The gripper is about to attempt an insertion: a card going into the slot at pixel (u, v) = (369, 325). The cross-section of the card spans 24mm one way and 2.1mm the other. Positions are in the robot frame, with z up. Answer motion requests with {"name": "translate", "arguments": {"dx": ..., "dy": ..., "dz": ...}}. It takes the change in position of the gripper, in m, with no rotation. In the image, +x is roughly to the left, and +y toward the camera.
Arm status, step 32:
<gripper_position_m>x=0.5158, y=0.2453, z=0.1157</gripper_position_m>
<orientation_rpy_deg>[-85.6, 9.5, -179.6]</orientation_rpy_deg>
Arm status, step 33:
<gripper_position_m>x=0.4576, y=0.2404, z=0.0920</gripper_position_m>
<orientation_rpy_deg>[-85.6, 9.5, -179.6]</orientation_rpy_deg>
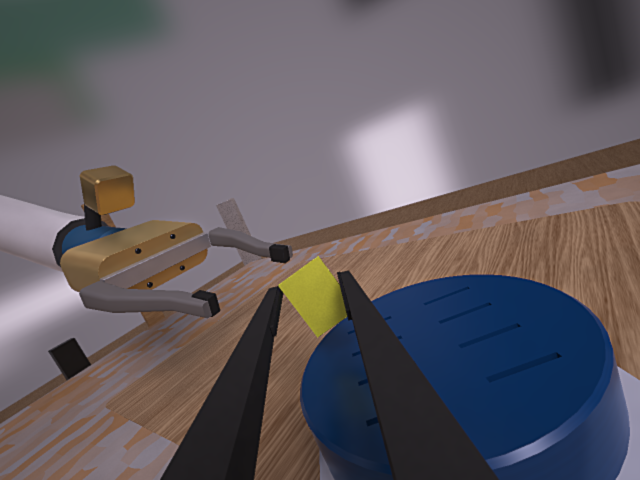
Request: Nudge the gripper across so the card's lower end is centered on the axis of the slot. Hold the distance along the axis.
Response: {"name": "translate", "arguments": {"dx": -0.0136, "dy": -0.0134, "dz": 0.0000}}
